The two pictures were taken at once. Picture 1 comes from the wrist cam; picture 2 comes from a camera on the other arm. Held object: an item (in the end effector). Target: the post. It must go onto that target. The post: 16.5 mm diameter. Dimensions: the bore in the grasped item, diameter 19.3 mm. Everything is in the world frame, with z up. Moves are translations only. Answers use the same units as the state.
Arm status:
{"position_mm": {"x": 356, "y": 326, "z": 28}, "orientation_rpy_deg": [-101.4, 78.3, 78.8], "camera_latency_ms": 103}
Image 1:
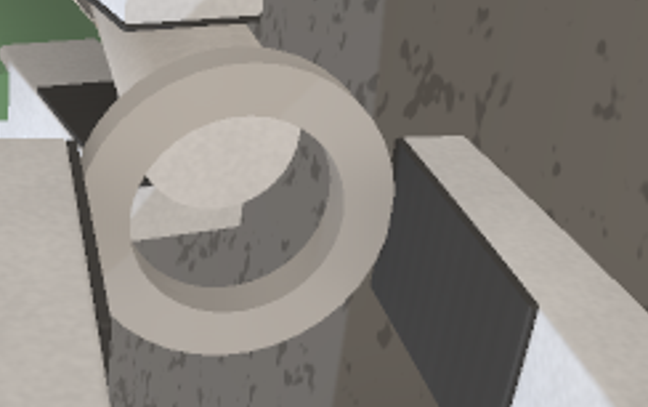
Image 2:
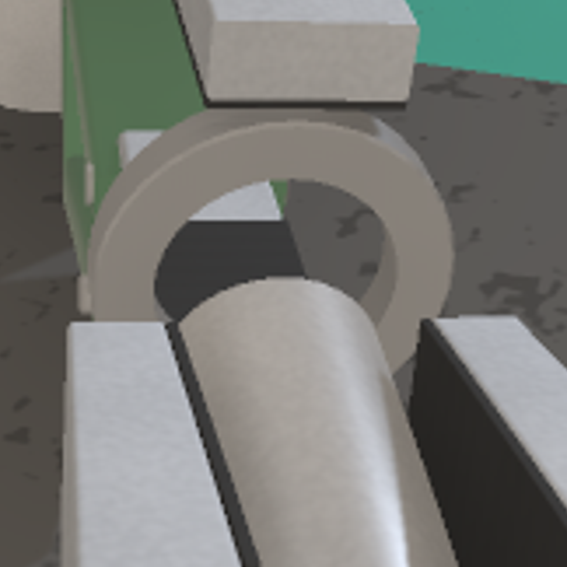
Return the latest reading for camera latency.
103 ms
